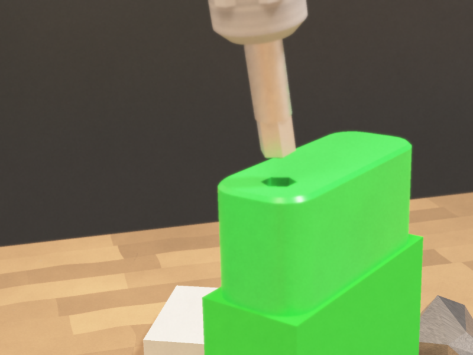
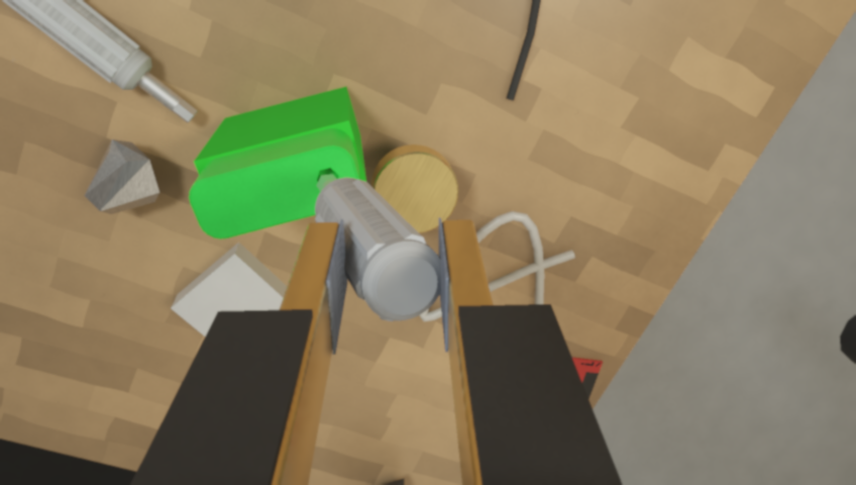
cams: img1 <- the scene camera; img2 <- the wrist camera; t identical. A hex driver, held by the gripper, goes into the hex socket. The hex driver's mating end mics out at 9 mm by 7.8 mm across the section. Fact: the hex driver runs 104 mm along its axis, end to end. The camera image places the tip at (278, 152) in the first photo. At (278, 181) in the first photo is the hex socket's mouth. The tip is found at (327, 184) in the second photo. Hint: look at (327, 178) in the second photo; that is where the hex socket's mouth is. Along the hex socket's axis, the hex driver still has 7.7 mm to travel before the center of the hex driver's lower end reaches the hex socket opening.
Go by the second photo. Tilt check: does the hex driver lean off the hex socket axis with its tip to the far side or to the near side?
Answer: far side

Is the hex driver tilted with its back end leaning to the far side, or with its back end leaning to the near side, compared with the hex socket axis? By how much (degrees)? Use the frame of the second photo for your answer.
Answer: 5 deg to the near side

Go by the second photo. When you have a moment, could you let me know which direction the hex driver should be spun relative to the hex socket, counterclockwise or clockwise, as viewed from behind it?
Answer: Counterclockwise

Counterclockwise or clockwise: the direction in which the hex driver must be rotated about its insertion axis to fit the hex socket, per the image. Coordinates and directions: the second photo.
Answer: counterclockwise
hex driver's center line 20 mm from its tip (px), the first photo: (267, 76)
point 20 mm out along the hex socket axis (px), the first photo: (277, 103)
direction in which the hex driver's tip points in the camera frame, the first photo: [0.15, 0.88, 0.46]
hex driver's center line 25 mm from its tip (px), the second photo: (340, 201)
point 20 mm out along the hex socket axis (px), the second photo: (326, 194)
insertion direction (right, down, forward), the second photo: [-0.13, -0.40, 0.91]
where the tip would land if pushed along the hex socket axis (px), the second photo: (327, 178)
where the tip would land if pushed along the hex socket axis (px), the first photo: (278, 181)

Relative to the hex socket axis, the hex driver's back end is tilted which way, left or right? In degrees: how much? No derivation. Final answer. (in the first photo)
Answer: 7 deg left
